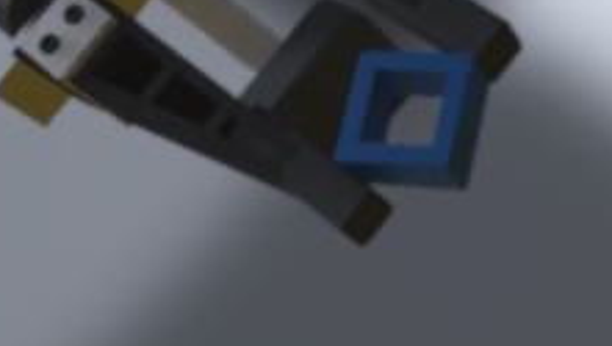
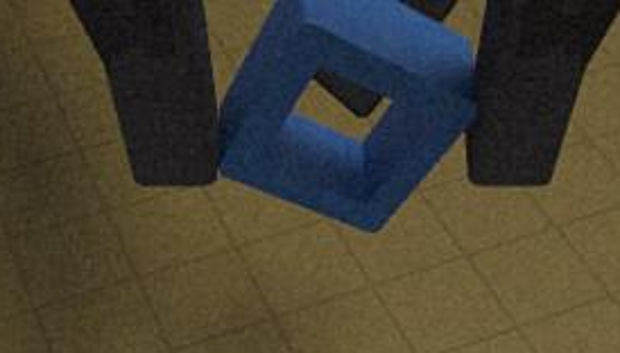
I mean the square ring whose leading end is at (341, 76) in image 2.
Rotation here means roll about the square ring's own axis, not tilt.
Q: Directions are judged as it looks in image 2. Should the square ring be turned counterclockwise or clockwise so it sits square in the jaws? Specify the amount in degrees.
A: 29.1° counterclockwise
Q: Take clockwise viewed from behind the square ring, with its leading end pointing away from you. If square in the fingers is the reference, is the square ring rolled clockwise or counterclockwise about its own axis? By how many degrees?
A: 29.1° clockwise
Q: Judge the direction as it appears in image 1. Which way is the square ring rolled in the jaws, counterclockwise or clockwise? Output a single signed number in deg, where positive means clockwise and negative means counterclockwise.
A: -29.1
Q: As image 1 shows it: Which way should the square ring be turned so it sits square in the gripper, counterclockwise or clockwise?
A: clockwise
